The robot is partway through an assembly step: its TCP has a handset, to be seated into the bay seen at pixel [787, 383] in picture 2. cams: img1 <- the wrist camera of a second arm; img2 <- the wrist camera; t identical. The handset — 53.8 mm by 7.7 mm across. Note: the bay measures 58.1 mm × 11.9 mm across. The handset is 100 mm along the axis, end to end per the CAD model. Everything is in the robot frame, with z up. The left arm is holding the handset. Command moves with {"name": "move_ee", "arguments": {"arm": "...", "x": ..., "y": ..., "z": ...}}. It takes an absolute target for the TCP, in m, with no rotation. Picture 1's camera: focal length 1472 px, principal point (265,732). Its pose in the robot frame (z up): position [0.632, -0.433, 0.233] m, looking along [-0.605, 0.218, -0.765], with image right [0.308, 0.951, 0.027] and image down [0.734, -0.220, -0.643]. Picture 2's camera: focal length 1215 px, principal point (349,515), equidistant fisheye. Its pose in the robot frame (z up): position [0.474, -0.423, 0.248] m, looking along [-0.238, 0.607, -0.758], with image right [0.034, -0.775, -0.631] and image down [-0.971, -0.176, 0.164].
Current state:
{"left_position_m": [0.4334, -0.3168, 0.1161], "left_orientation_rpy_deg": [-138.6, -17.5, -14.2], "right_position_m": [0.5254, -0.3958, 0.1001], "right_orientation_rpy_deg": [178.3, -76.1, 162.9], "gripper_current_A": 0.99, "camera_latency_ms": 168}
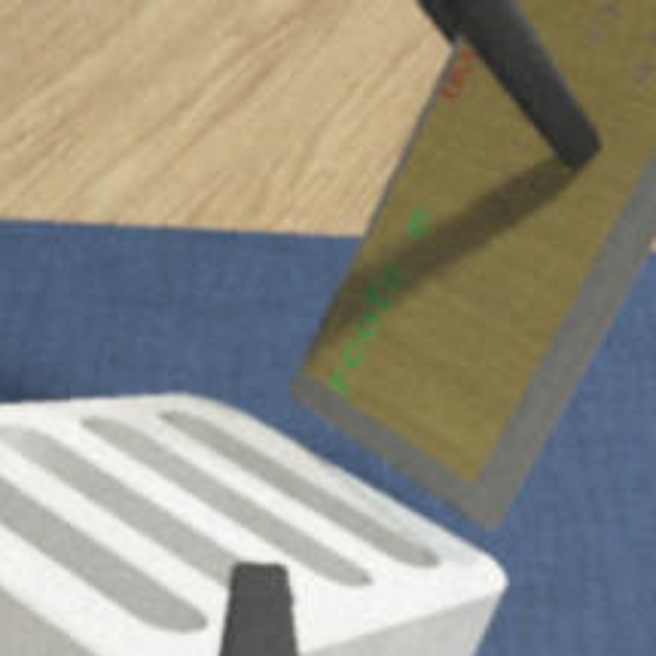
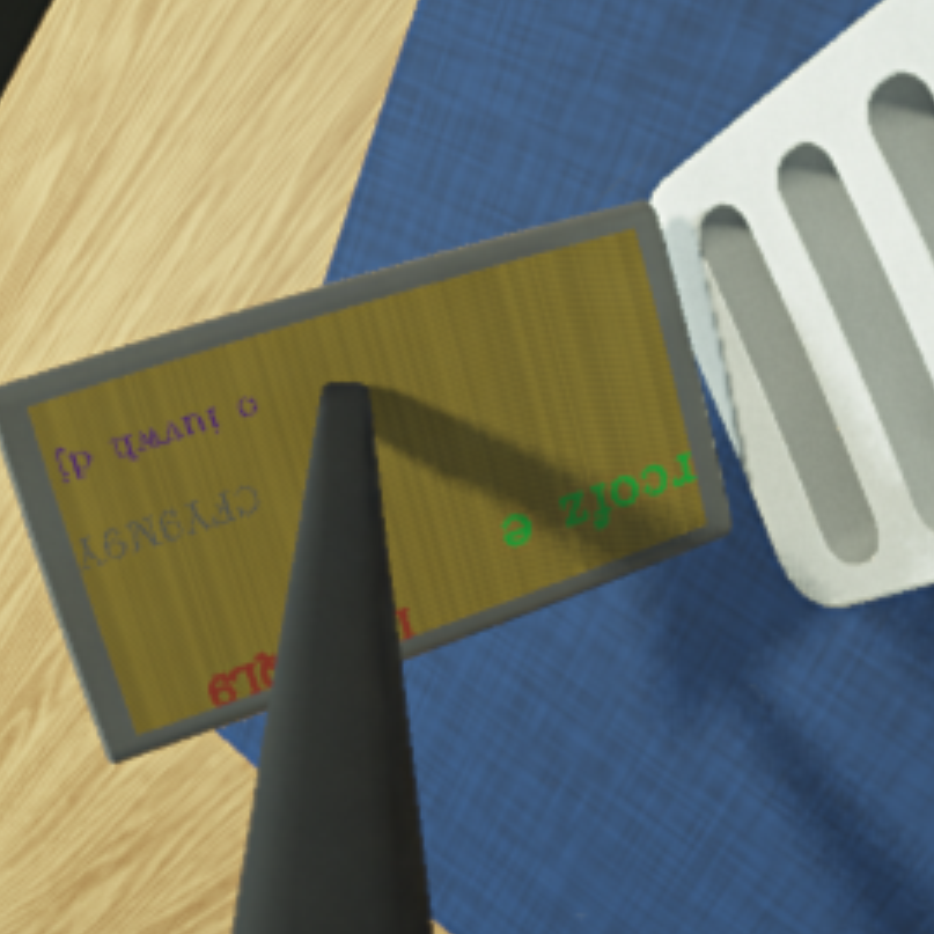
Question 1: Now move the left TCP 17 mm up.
{"name": "move_ee", "arguments": {"arm": "left", "x": 0.4334, "y": -0.3168, "z": 0.1331}}
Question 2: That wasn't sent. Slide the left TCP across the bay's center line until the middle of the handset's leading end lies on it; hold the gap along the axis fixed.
{"name": "move_ee", "arguments": {"arm": "left", "x": 0.4313, "y": -0.3294, "z": 0.1209}}
